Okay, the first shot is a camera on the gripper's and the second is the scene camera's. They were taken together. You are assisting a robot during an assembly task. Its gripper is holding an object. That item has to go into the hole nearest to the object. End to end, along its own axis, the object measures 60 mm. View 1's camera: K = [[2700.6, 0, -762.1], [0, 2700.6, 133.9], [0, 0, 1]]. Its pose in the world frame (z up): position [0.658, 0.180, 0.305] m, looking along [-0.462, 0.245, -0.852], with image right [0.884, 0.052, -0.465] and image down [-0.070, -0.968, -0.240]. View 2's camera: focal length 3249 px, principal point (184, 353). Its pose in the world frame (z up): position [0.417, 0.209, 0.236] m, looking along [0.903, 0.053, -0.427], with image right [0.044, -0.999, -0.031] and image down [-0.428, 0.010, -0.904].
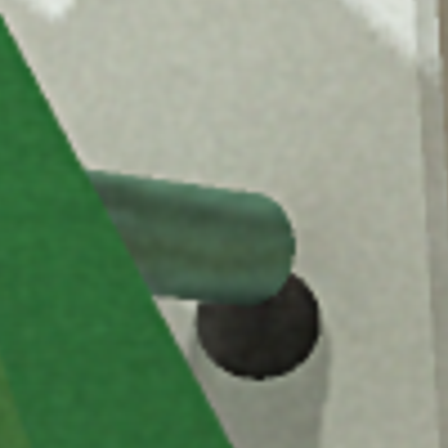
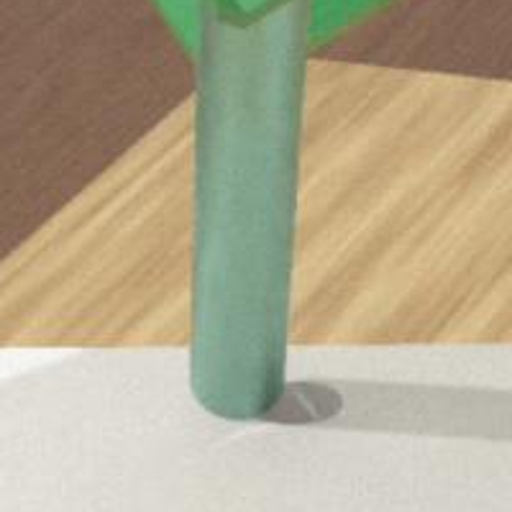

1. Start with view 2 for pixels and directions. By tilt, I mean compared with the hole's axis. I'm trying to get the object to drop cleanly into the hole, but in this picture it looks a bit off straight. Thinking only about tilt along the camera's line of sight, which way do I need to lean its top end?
Away from the camera
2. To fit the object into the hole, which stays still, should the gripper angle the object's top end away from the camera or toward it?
Angle the top end 32 degrees away from the camera.
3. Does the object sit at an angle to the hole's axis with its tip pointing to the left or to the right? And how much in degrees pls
Left, 2°
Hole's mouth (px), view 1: (257, 321)
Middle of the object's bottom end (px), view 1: (247, 249)
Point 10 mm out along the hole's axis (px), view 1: (233, 290)
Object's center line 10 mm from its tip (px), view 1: (134, 234)
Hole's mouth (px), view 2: (293, 402)
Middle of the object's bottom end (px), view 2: (237, 379)
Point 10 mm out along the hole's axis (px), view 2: (291, 281)
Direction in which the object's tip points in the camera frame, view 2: [-0.01, 0.53, 0.84]
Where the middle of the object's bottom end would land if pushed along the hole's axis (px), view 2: (237, 404)
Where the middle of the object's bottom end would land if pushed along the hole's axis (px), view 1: (252, 256)
